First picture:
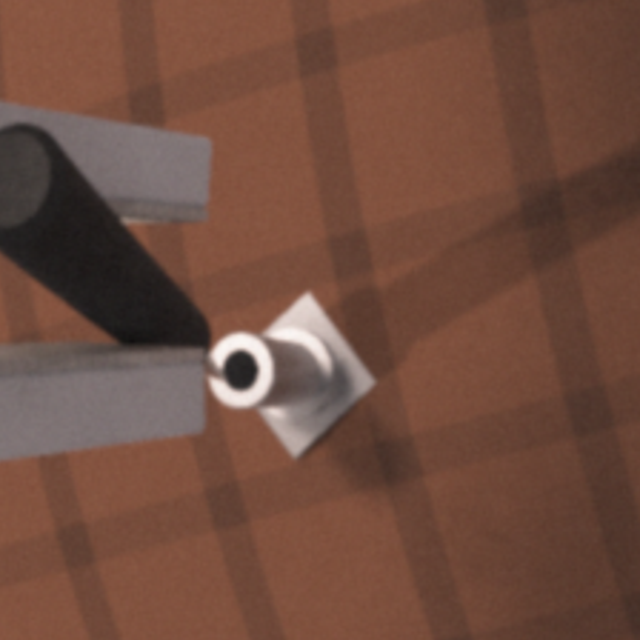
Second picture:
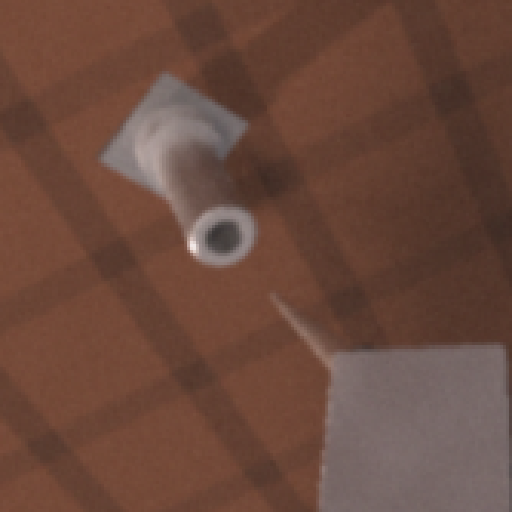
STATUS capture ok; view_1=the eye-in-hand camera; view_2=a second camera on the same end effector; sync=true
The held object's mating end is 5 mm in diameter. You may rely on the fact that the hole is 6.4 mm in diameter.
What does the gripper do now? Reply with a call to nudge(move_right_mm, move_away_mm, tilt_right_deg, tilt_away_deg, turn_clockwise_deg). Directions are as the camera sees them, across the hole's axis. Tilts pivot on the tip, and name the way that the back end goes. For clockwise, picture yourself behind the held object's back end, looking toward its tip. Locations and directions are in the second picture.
nudge(-2.4, -1.9, -10, 6, 0)
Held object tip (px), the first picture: [221, 377]
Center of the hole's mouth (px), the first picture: [240, 370]
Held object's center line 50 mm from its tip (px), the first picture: [135, 301]
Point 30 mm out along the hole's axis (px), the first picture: [171, 364]
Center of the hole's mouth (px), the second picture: [224, 237]
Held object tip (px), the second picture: [273, 294]
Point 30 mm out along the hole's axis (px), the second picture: [278, 339]
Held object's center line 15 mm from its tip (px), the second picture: [314, 333]
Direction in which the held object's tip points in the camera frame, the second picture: [-0.50, -0.37, 0.78]
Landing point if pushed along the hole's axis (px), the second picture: [242, 238]
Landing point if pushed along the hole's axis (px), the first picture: [257, 379]
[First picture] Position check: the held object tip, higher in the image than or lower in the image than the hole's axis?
Lower
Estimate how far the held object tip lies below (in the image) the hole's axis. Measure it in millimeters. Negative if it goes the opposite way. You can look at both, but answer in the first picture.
1.2
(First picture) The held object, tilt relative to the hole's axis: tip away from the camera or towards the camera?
Away
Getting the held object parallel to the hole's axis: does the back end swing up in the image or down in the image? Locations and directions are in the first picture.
Down
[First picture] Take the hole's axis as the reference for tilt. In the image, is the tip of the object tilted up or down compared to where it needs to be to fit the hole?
down
